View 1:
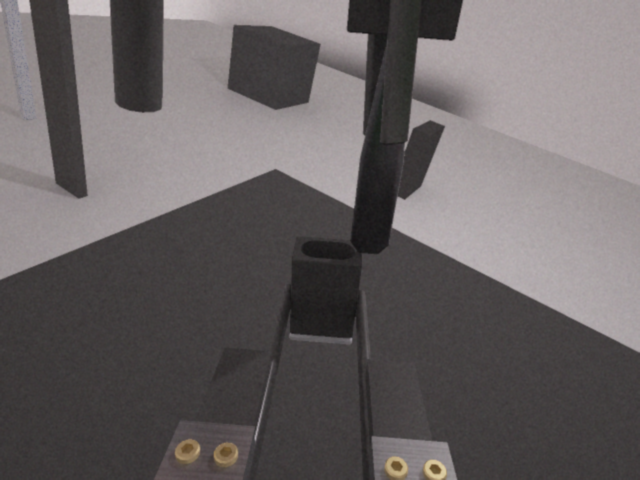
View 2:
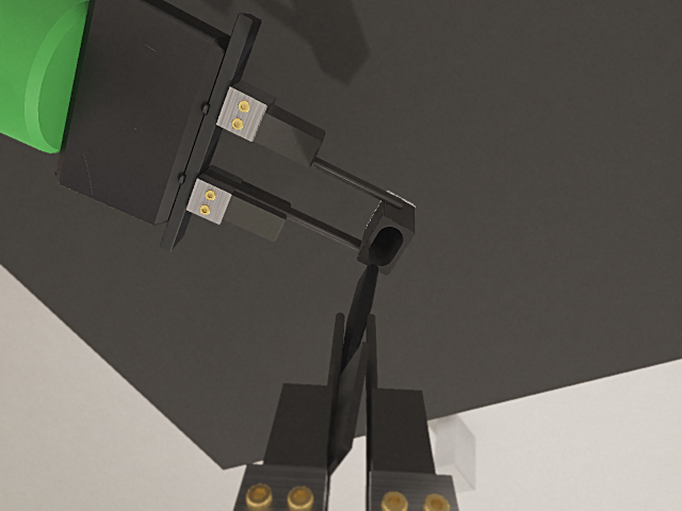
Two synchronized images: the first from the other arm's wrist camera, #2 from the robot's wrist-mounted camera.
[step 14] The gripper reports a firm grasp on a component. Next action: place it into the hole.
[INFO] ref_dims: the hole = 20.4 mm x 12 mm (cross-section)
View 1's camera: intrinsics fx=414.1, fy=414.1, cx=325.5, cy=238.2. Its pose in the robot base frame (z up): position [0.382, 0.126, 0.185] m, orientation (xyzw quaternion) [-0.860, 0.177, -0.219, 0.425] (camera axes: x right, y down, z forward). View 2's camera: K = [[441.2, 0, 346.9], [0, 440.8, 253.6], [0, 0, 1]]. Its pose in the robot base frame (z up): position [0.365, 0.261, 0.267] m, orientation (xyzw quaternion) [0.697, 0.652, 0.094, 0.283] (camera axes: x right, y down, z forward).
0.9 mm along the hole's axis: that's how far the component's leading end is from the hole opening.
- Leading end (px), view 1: (368, 251)
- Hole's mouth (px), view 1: (327, 249)
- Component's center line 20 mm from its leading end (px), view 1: (375, 203)
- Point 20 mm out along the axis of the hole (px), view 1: (331, 201)
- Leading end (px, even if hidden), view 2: (369, 273)
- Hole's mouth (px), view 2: (385, 246)
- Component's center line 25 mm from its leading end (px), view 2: (362, 300)
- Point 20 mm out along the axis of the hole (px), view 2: (382, 266)
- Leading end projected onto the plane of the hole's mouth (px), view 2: (369, 272)
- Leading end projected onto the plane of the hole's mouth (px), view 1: (368, 253)
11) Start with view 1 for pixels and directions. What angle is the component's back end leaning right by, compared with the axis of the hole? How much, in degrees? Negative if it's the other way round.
0.3
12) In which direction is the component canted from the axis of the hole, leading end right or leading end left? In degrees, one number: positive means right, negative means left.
-0.3
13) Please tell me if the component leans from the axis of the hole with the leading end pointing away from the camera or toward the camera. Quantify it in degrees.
0.8° away
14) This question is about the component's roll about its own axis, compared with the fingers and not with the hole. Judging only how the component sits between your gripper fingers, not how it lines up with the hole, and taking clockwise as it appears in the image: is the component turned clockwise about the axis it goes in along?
Yes
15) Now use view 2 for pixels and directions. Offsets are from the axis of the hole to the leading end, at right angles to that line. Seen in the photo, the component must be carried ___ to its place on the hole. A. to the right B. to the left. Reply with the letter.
A
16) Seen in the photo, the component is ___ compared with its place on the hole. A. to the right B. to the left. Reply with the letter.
B
